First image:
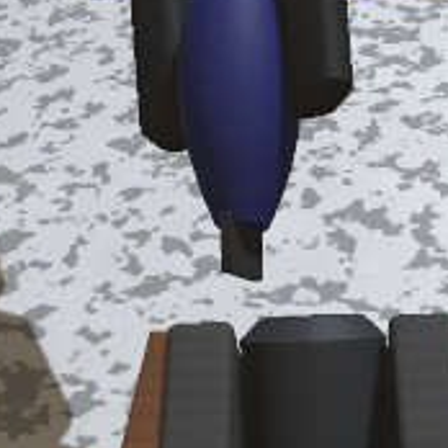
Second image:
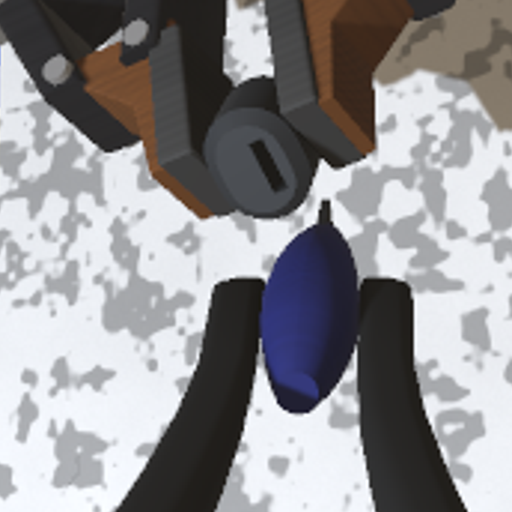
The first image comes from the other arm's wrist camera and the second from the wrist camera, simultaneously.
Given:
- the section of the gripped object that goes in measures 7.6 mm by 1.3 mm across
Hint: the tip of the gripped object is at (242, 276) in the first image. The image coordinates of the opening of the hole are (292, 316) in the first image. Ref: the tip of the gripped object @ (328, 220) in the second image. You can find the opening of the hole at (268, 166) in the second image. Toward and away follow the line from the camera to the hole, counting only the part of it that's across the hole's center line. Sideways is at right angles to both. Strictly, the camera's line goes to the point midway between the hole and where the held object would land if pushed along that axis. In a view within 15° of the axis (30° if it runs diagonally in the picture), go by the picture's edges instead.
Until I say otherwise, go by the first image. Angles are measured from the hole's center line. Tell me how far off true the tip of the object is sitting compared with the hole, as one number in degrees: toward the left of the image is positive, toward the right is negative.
2°
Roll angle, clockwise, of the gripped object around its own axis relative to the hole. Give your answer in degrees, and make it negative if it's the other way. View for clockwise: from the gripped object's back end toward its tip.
22
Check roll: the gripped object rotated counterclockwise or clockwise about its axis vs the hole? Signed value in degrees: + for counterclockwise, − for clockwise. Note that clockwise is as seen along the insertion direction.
-22
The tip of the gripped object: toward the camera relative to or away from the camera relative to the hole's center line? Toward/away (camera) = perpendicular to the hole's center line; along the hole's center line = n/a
Away
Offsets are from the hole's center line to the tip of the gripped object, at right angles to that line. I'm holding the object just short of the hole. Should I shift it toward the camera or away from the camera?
I should shift it toward the camera.
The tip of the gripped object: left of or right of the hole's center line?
Left
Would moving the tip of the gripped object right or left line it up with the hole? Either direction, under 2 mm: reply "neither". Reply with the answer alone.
Right
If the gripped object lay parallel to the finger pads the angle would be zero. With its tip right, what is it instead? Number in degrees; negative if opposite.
-3
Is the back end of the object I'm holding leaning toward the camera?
No.
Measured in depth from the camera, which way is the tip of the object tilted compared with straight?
Toward the camera
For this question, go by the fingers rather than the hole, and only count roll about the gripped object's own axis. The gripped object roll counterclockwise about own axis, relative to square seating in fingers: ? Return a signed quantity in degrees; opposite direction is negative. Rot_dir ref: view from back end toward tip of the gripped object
4
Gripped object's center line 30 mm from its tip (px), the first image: (240, 14)
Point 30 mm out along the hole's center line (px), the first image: (278, 8)
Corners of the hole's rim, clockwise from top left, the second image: (248, 144), (262, 138), (288, 188), (274, 193)
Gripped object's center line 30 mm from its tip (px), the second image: (304, 350)
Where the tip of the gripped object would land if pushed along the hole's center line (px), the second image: (332, 207)
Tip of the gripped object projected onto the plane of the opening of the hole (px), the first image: (244, 316)
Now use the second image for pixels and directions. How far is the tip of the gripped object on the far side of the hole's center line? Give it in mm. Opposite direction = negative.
3
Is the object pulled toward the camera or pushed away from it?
pushed
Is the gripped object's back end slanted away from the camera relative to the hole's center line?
Yes
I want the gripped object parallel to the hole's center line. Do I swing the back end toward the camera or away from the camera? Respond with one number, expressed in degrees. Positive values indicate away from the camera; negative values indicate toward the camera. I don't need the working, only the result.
-7
